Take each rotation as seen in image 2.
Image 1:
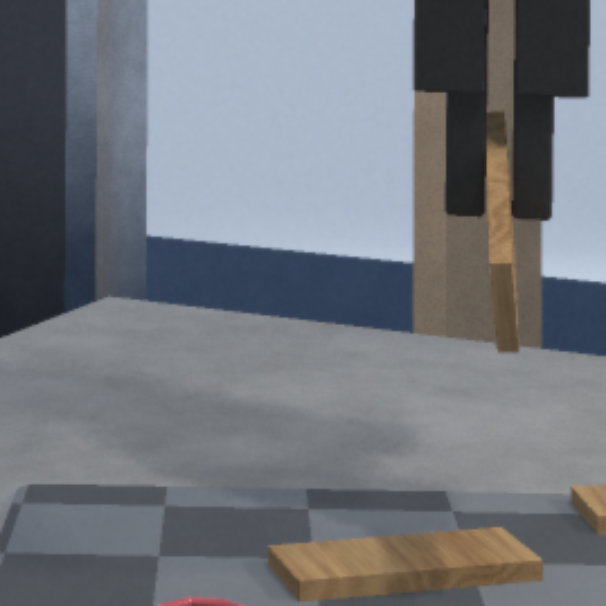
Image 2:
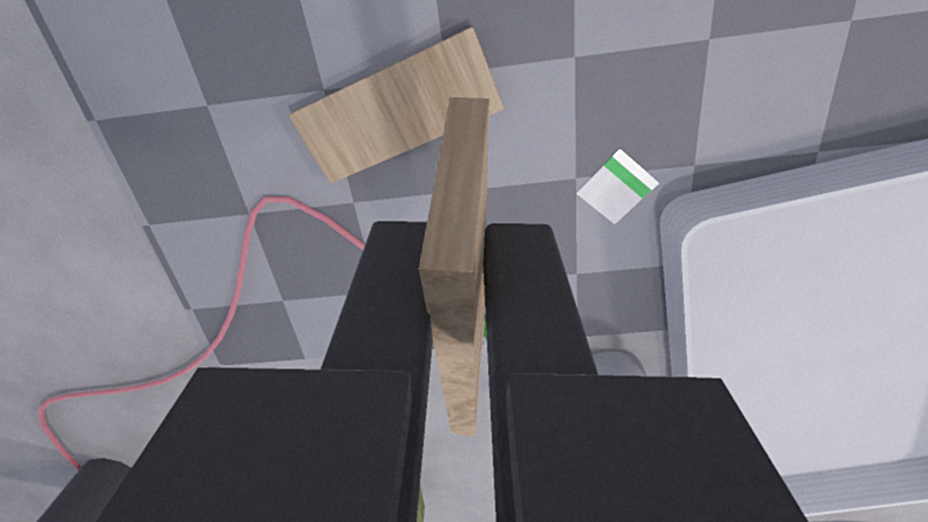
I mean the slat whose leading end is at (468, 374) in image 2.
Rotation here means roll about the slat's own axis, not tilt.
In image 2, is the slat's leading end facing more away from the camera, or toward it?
away
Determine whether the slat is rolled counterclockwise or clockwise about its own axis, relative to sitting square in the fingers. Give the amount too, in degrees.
clockwise, 5°
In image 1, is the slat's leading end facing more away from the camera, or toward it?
toward
